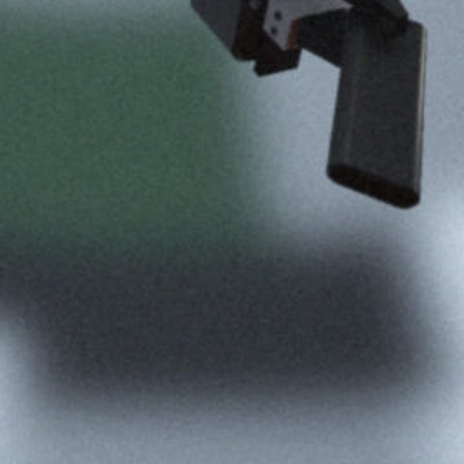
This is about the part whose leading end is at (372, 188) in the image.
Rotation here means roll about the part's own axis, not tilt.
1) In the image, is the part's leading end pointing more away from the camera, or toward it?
toward

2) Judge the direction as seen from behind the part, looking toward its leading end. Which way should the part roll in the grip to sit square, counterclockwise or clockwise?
clockwise
